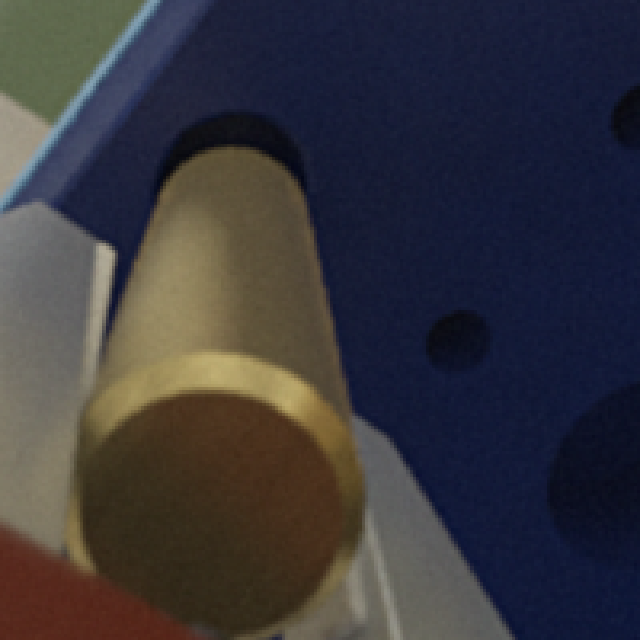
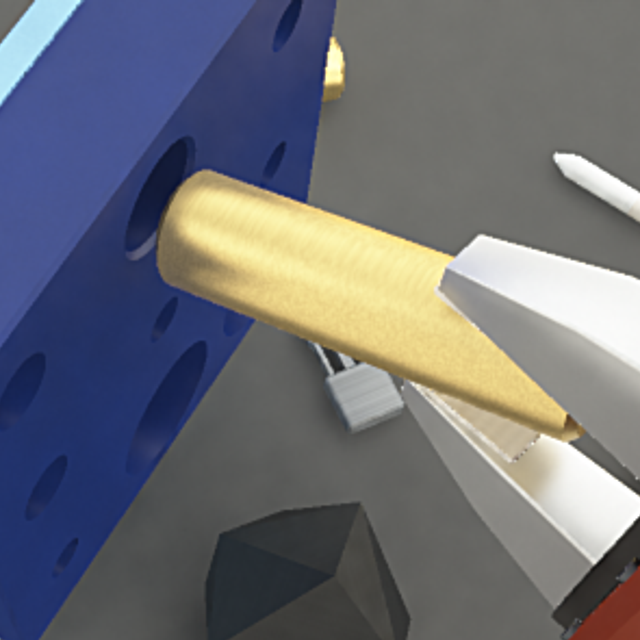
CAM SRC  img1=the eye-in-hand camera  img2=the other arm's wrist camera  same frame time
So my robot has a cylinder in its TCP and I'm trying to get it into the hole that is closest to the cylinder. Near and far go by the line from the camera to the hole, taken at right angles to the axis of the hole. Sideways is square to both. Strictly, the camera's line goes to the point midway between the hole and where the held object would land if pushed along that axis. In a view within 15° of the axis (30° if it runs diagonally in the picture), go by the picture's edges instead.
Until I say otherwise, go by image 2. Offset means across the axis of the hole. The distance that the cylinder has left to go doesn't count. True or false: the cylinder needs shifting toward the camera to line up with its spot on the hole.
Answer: False

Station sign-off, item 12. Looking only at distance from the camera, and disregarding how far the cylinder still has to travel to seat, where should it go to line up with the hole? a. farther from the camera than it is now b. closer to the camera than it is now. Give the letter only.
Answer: a

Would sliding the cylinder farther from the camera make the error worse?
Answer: No

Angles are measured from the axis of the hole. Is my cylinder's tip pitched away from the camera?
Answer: Yes.

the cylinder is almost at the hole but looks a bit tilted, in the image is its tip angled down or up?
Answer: its tip is angled down.

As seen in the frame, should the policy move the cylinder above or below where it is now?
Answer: Above
